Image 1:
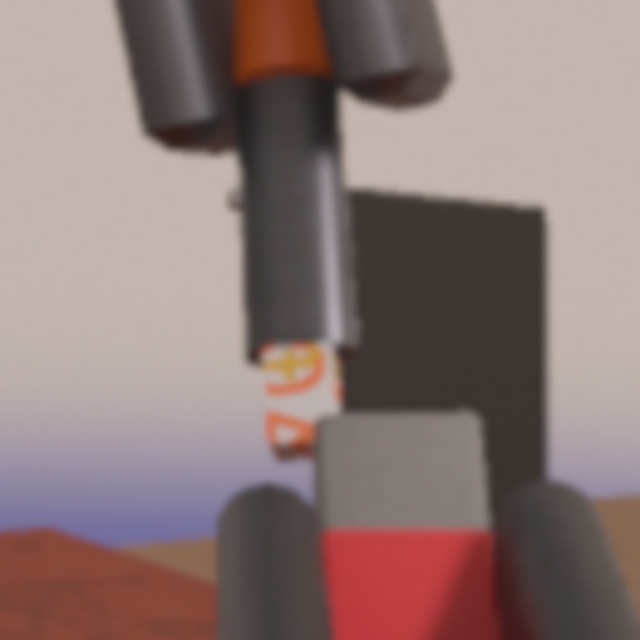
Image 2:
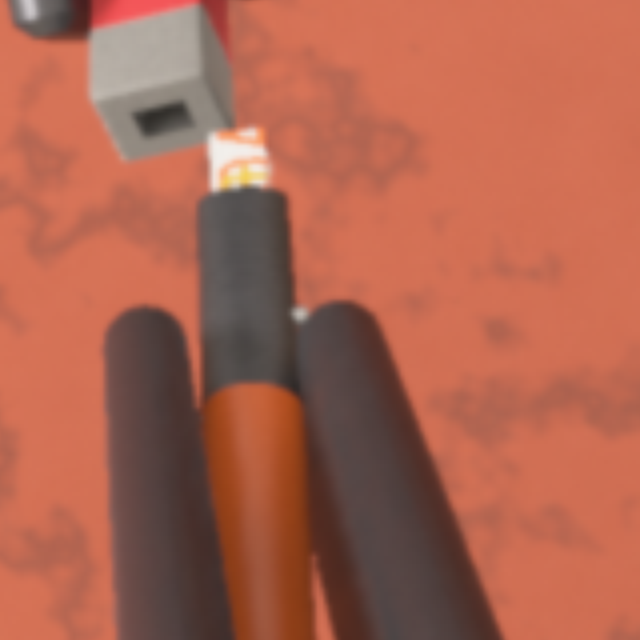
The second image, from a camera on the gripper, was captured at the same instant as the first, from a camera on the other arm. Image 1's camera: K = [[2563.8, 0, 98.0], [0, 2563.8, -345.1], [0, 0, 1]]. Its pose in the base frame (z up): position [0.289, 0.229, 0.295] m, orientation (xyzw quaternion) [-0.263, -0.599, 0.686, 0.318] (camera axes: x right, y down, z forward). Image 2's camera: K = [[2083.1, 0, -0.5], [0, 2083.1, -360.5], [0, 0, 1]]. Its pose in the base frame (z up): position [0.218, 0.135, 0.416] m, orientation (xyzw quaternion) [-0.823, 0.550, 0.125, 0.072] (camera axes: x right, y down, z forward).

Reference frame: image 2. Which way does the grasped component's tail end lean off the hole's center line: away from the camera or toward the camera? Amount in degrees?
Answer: 3 deg toward
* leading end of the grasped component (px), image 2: [239, 143]

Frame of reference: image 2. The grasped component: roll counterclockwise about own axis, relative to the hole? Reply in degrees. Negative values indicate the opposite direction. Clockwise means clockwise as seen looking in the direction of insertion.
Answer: -10

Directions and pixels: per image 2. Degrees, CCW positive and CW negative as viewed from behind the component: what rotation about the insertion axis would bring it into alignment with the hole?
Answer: 10°
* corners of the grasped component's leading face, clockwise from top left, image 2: [210, 133], [263, 127], [268, 154], [215, 160]
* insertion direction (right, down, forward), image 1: [-0.01, 0.72, -0.70]
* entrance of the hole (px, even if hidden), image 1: [393, 443]
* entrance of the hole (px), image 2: [163, 119]
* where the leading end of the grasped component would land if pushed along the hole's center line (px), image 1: [306, 470]

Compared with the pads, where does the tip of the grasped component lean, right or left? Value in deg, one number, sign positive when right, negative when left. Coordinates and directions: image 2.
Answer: 3
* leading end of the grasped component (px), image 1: [305, 450]
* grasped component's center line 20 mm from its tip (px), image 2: [251, 380]
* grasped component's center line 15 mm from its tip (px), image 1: [293, 202]
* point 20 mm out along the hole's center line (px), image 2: [171, 363]
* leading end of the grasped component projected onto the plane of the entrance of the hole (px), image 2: [238, 131]

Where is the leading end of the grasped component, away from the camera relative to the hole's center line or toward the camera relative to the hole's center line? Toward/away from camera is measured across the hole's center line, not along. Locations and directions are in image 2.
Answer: away
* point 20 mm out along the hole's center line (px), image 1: [368, 124]
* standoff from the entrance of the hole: 0.11 cm
